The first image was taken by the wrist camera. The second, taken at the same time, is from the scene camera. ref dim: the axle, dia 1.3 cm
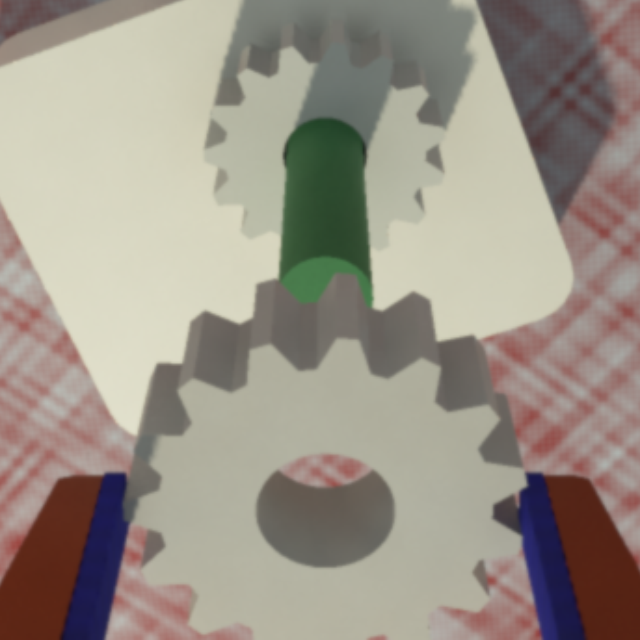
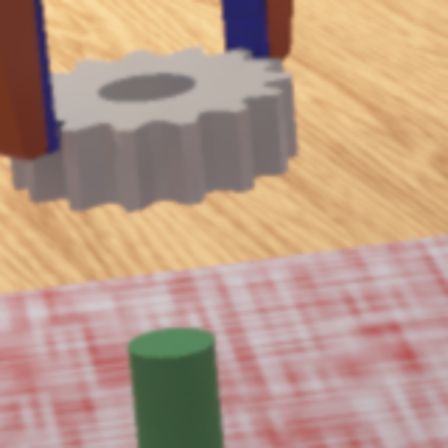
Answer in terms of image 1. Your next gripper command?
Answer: It's lined up and straight, so slide it straight on.
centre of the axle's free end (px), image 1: (325, 299)
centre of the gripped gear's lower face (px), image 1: (325, 434)
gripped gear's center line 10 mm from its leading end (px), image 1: (325, 499)
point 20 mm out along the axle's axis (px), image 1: (325, 395)
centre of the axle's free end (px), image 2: (171, 342)
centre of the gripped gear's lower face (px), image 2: (154, 166)
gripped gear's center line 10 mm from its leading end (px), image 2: (148, 99)
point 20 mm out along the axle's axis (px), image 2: (158, 212)
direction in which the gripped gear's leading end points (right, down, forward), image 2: [0.12, 0.90, 0.43]
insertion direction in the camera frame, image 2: [0.12, 0.90, 0.43]
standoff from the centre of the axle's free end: 27 mm
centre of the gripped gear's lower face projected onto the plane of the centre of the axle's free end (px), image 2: (170, 342)
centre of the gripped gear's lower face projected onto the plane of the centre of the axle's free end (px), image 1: (325, 299)
